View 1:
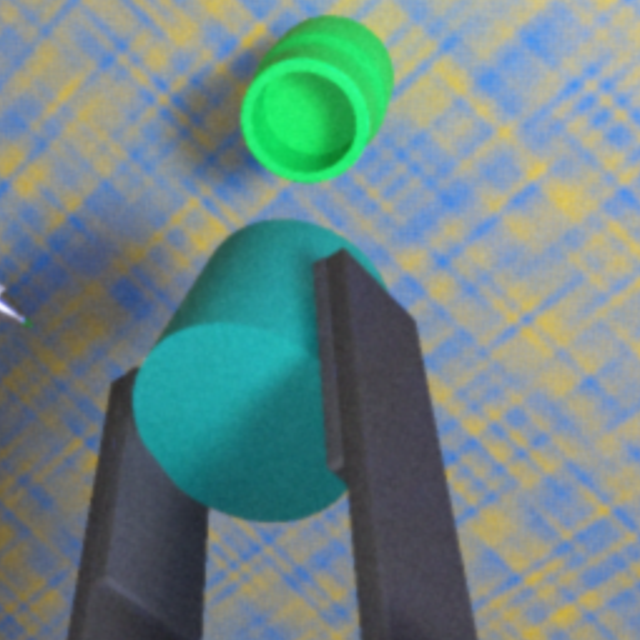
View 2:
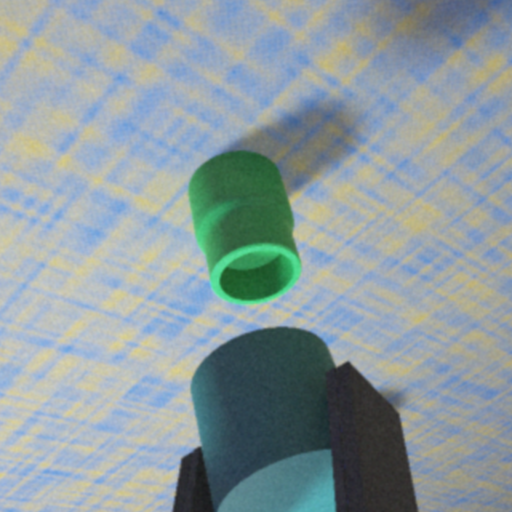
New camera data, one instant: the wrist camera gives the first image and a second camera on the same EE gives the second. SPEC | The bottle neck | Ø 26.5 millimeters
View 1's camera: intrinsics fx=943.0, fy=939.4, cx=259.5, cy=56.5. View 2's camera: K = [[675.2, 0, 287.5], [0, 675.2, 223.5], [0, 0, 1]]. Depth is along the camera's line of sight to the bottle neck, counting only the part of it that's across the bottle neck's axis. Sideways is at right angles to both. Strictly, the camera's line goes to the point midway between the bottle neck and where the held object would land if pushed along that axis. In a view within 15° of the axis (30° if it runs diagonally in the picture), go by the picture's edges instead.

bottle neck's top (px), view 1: (303, 122)
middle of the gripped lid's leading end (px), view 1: (295, 305)
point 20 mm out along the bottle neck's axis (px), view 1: (284, 154)
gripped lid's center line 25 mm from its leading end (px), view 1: (253, 404)
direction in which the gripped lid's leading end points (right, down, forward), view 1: [0.27, -0.31, 0.91]
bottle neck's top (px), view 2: (257, 276)
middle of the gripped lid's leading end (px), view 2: (261, 375)
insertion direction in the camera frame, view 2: [-0.22, -0.70, 0.68]
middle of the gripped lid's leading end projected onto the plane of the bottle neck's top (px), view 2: (231, 237)
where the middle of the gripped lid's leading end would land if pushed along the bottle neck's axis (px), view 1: (332, 207)

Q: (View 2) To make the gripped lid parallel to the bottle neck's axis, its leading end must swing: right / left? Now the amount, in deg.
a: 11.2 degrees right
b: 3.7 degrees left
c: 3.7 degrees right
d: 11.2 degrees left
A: c

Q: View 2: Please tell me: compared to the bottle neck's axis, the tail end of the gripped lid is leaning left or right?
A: right

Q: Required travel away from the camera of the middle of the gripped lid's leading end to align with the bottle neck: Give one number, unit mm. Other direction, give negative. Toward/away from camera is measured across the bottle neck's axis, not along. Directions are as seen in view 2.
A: +18.5

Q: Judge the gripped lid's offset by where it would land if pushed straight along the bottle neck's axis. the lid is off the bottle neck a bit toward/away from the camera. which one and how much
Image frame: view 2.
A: toward, 18.5 mm

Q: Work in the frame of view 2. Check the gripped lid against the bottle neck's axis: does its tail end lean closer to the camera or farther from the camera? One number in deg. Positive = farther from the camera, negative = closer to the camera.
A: -4.7

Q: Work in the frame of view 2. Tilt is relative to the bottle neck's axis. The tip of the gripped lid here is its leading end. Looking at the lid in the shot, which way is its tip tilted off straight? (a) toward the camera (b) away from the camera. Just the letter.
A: b
